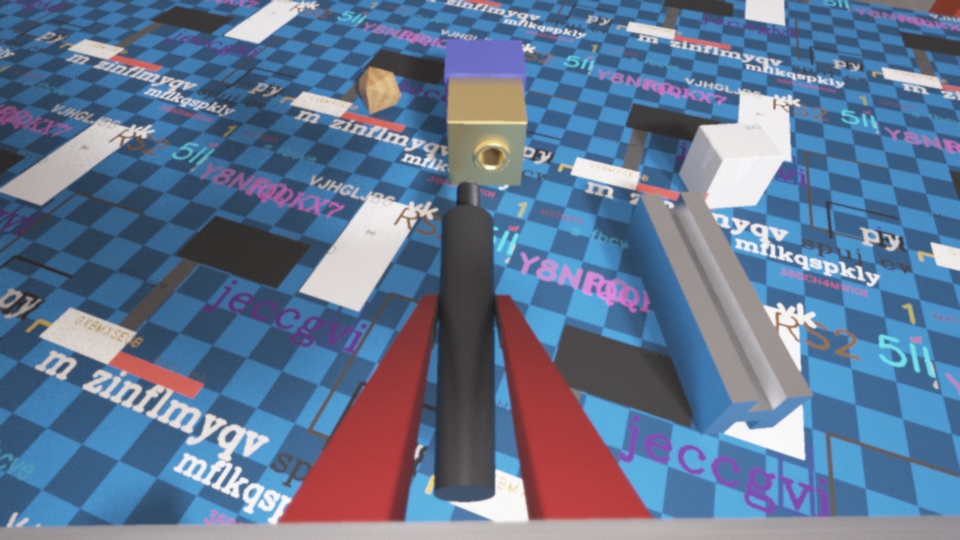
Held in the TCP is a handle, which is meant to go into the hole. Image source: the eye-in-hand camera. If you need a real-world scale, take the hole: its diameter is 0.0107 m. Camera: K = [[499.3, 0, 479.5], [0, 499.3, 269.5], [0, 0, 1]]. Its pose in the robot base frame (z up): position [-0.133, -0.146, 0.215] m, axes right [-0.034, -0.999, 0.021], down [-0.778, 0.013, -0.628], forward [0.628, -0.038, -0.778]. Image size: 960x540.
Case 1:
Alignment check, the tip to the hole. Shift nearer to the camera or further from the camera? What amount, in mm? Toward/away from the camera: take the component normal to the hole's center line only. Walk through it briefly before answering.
Tip at [468, 188], hole at [492, 158]
Gap along the axis ≈ 25.8 mm
Pushed straight in, it lands at [468, 150]
Its miss has a component of 8.5 px nearer to the camera
Scale that way ≈ 1.75 px/mm
Offset = 8.5 / 1.75 = 4.9 mm
So: further, 4.9 mm

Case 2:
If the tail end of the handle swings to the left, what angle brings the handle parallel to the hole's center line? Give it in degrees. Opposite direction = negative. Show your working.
Tip at [468, 188]
50 mm back along its center line: [467, 282]
If it were straight, that would be at [468, 282]
The difference has a component of 1.2 px to the left
At about 2.77 px/mm, that's 1.2 / 2.77 = 0.4 mm
Its tail end leans asin(0.4 / 50) = 0° that way
So: 0

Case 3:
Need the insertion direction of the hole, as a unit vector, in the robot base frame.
[1.00, -0.02, 0.00]

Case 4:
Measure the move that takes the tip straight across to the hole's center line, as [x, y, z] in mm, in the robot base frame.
[-0.2, -11.1, -4.4]

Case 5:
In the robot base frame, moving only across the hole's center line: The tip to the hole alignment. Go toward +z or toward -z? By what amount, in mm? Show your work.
Move to the right ≈ 11.0 mm, along [-0.02, -1.00, 0.04]
Move further from the camera ≈ 4.8 mm, along [0.00, -0.04, -1.00]
z: 11.0 × 0.04 + 4.8 × -1.0 = -4.4 mm
So: -z, 4.4 mm

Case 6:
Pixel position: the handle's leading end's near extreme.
[467, 180]

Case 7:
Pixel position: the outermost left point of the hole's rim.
[480, 158]

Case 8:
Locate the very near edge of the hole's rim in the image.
[492, 149]

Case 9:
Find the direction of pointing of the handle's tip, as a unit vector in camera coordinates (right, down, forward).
[-0.01, -0.78, 0.63]

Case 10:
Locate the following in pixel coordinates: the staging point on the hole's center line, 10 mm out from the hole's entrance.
[492, 172]
